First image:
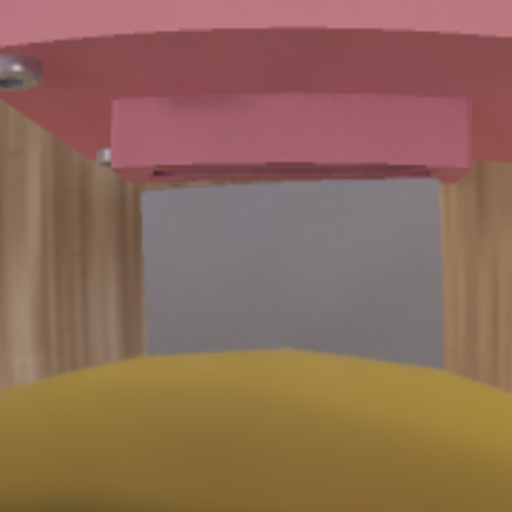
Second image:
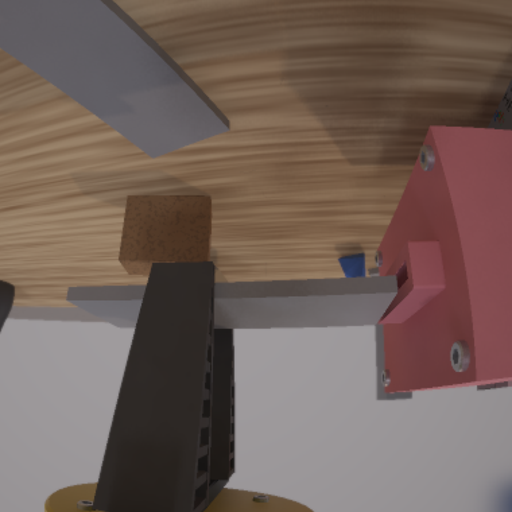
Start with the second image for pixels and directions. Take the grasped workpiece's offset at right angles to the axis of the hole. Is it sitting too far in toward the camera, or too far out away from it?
Too far in toward the camera
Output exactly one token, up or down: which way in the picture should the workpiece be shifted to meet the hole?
up
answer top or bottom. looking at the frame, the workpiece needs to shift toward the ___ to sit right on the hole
top
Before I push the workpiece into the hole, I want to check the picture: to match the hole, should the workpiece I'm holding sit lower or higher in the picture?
higher
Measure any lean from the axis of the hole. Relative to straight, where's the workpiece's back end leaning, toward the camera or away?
It's leaning away from the camera.
